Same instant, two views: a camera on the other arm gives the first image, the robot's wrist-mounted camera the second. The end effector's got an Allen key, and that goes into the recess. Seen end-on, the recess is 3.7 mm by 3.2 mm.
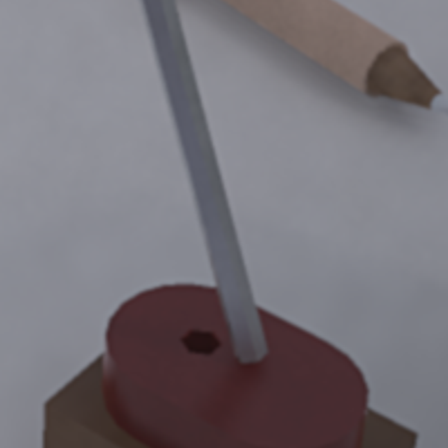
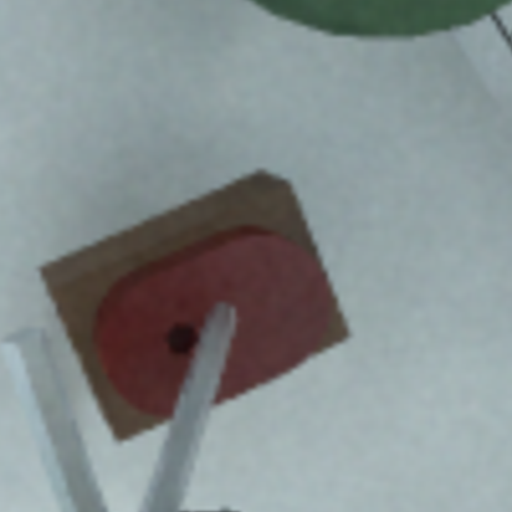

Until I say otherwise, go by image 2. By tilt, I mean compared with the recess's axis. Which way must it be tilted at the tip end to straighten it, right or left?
left
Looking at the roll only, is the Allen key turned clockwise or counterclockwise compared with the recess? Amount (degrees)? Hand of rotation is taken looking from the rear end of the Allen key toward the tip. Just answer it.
clockwise, 4°
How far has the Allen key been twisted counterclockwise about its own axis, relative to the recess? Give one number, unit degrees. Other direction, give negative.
-4
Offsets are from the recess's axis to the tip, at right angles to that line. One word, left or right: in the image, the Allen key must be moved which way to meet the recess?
left
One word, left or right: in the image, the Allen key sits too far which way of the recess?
right
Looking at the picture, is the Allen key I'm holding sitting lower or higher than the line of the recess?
higher
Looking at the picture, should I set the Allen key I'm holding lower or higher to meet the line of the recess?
lower
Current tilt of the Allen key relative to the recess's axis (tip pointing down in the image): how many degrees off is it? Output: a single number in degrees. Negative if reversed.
-9
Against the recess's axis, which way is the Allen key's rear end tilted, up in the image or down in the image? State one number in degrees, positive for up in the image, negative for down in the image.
-9
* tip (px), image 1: (252, 355)
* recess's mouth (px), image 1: (201, 341)
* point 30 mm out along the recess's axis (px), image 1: (223, 80)
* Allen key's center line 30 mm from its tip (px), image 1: (174, 68)
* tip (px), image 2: (223, 314)
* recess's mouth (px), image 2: (182, 339)
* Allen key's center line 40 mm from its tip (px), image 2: (172, 474)
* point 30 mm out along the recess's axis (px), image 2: (244, 409)
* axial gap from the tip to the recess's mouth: 0.6 mm
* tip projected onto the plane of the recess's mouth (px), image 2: (222, 313)
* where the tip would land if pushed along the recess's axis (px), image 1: (251, 360)
